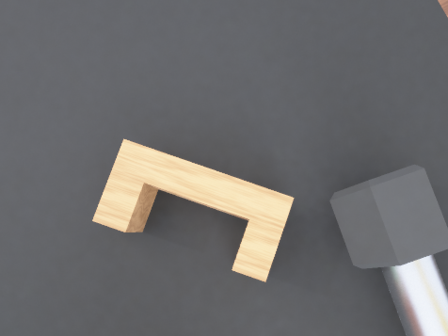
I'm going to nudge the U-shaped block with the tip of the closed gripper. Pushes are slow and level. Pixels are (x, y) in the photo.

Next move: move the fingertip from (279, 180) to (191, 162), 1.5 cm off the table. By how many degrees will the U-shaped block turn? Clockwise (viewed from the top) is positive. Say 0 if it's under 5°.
0
